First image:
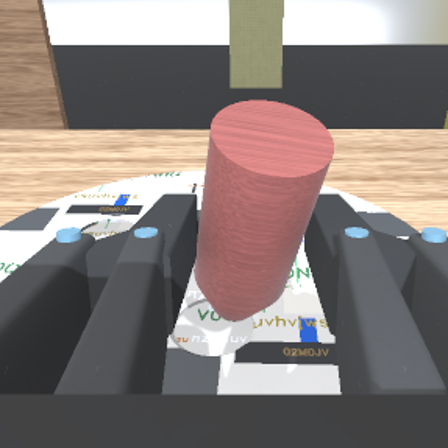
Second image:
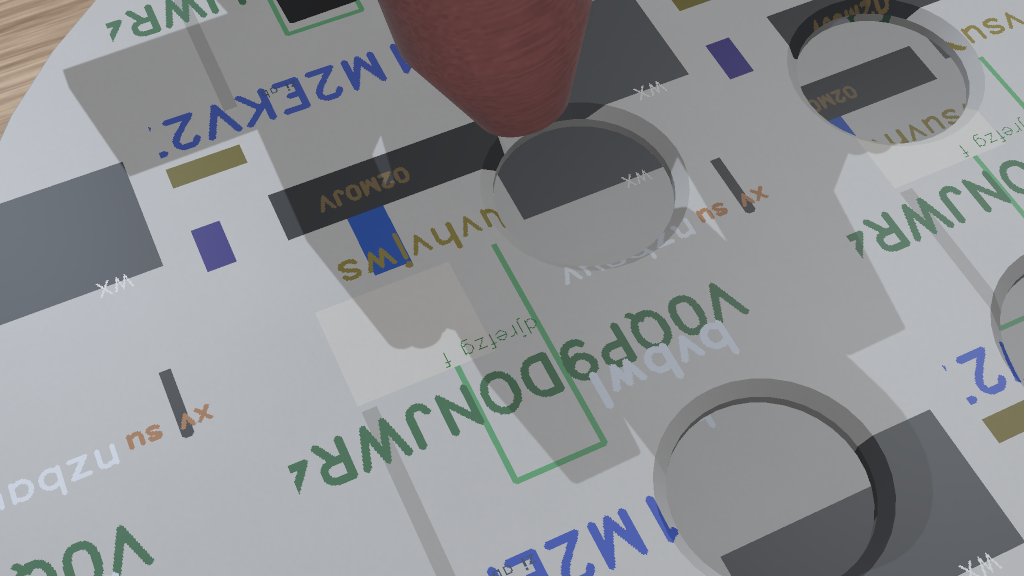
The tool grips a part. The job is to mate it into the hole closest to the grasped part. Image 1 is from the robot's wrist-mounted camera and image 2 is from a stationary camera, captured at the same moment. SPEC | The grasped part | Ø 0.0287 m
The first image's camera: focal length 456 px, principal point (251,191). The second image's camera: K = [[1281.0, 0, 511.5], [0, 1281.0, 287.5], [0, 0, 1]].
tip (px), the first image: (233,302)
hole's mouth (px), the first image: (213,320)
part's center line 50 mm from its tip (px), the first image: (258,195)
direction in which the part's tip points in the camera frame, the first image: [-0.16, 0.72, 0.68]
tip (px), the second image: (522,104)
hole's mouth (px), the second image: (584,182)
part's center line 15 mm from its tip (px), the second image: (496,24)
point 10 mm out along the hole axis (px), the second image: (588,143)
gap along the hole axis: 15.3 mm
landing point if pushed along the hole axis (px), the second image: (520,167)
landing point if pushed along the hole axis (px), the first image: (234,335)
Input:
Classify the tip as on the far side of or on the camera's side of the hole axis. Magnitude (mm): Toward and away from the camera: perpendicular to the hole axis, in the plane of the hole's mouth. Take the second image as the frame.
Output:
far side, 2.4 mm
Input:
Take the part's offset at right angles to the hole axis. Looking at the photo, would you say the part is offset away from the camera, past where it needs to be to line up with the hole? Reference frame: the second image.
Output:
Yes
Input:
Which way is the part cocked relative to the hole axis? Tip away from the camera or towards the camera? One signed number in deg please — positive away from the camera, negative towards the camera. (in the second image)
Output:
-8
